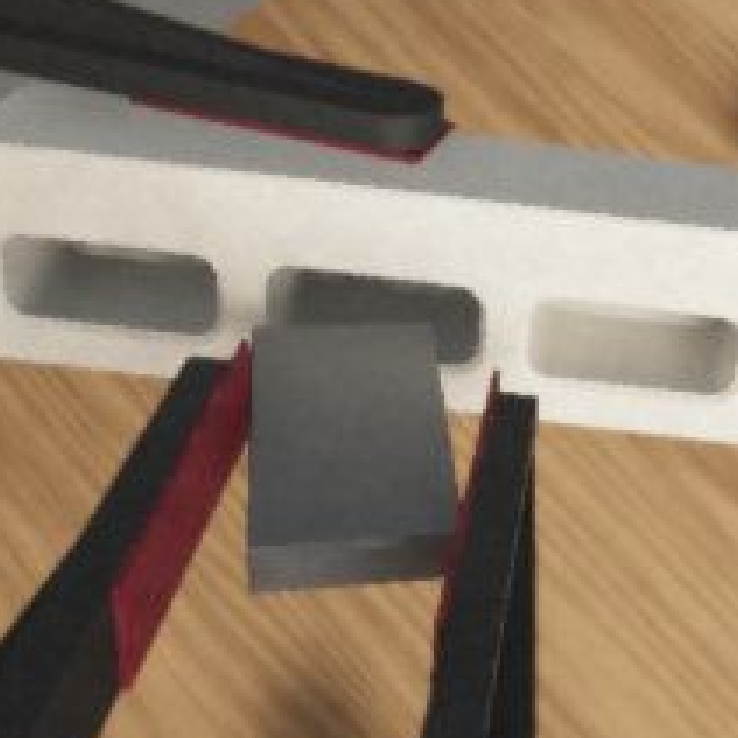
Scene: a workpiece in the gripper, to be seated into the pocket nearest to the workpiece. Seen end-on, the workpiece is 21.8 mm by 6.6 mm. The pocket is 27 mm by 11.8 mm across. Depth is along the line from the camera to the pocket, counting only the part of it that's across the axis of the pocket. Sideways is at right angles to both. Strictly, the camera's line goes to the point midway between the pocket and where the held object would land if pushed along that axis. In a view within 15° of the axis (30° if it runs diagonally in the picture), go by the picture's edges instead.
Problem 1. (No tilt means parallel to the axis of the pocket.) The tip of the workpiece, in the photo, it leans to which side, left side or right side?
left
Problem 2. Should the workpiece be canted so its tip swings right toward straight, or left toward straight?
Right
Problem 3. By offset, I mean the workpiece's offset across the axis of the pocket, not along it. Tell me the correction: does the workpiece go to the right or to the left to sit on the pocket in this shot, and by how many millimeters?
To the right, 2.1 millimeters
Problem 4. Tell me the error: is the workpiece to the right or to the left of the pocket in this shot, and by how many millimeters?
To the left, 2.1 millimeters
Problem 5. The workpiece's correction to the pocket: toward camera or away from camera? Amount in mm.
Toward camera, 2.6 mm.
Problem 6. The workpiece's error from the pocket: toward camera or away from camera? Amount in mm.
Away from camera, 2.6 mm.
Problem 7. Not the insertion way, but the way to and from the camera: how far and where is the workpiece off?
2.6 mm too far from the camera
